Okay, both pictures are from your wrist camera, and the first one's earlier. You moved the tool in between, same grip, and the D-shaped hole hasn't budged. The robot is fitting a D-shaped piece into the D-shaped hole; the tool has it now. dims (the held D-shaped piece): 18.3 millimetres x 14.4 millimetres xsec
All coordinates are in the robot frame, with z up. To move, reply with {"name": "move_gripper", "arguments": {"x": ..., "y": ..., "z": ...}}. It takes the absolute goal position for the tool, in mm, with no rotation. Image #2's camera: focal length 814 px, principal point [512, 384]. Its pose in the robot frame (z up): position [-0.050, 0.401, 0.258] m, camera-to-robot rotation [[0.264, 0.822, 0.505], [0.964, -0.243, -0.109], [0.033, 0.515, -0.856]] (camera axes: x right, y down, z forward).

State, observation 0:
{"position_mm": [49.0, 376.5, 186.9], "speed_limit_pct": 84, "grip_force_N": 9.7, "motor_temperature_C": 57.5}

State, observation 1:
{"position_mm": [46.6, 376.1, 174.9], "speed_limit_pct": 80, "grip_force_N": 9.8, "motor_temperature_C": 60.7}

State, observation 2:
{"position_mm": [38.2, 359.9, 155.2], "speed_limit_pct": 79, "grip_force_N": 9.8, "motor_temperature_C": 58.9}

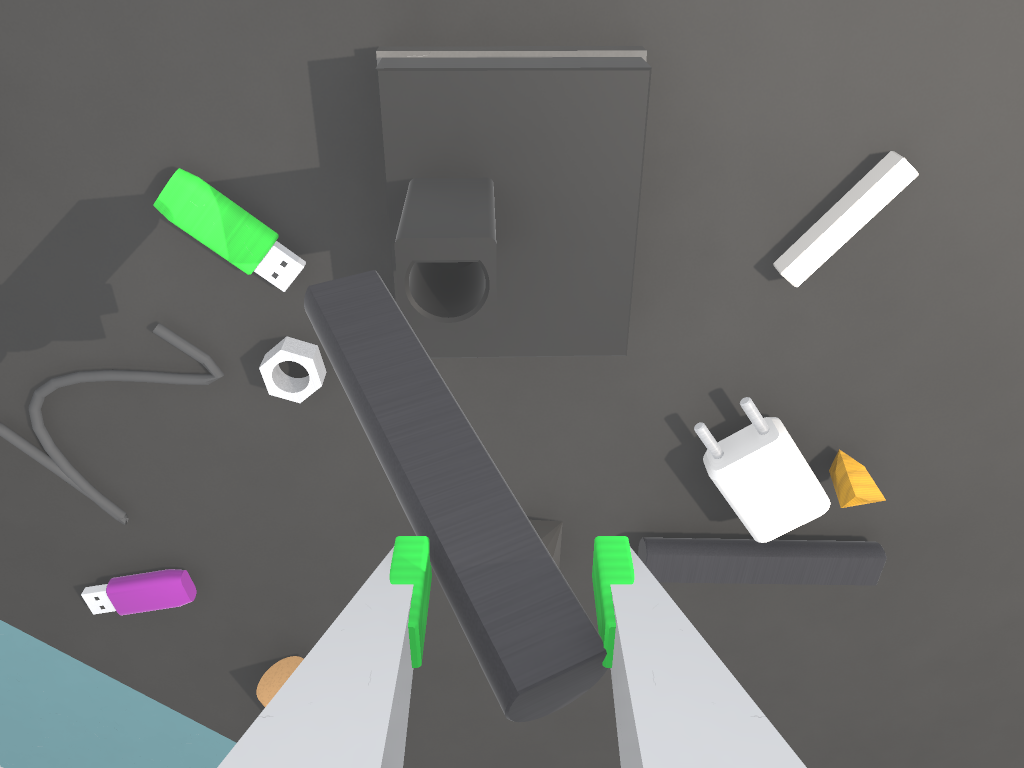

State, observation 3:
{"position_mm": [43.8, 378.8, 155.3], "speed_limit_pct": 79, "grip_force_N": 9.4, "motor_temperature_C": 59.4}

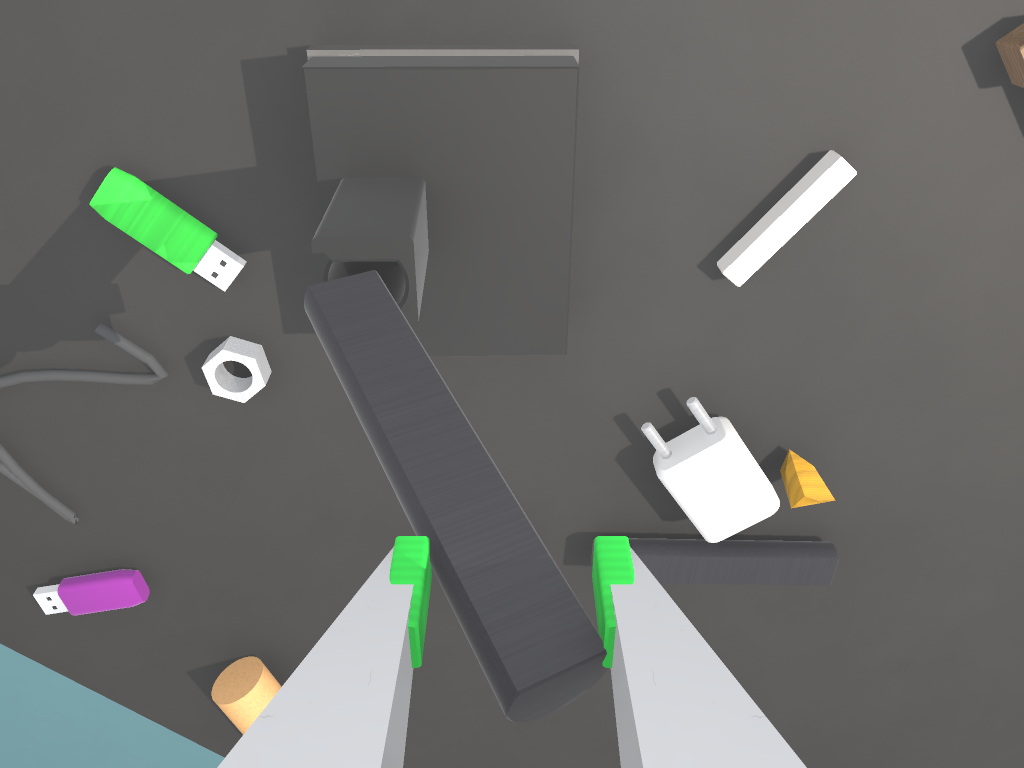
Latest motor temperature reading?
59.4 C
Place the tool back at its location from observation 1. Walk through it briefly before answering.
Now at [43.8, 378.8, 155.3]
Move by [2.8, -2.7, 19.6]
x: 43.8 + 2.8 = 46.6
y: 378.8 - 2.7 = 376.1
z: 155.3 + 19.6 = 174.9
=> {"name": "move_gripper", "arguments": {"x": 46.6, "y": 376.1, "z": 174.9}}
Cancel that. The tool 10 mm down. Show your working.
Now at [43.8, 378.8, 155.3]
Move by [0.0, 0.0, -10.0]
x: 43.8 + 0.0 = 43.8
y: 378.8 + 0.0 = 378.8
z: 155.3 - 10.0 = 145.3
=> {"name": "move_gripper", "arguments": {"x": 43.8, "y": 378.8, "z": 145.3}}
